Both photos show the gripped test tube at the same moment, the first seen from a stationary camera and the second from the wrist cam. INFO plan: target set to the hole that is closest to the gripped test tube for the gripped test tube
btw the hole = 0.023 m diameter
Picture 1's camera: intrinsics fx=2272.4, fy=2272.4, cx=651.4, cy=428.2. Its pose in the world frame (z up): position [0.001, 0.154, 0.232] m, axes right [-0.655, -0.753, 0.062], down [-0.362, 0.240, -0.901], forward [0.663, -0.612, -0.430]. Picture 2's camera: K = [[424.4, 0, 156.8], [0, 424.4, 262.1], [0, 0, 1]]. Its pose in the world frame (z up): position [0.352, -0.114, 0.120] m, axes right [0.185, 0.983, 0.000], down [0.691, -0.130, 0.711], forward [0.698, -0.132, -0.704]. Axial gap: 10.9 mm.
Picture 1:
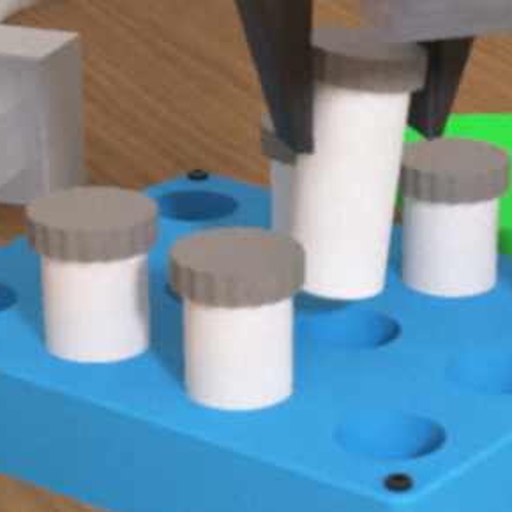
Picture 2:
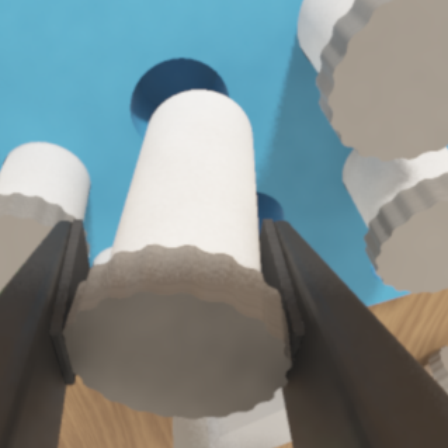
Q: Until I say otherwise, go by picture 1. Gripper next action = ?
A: Tilt the gripped test tube's tail end 7° left and 3° toward the camera, pivoting on its leading end. Move the gripped test tube 4 mm right. Then guide it straight in.
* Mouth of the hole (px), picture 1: x=350, y=329
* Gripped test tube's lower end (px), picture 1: x=332, y=284
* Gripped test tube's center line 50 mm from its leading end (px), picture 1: x=360, y=68
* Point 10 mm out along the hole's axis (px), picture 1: x=350, y=288
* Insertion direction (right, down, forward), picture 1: [-0.06, 0.90, 0.43]
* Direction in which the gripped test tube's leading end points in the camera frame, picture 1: [-0.17, 0.91, 0.37]
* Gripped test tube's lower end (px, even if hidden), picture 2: x=198, y=140
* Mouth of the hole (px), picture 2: x=179, y=109
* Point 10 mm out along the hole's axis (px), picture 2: x=181, y=131
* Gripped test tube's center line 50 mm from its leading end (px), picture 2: x=177, y=329
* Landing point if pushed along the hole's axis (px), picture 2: x=195, y=116
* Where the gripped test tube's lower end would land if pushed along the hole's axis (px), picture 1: x=332, y=329
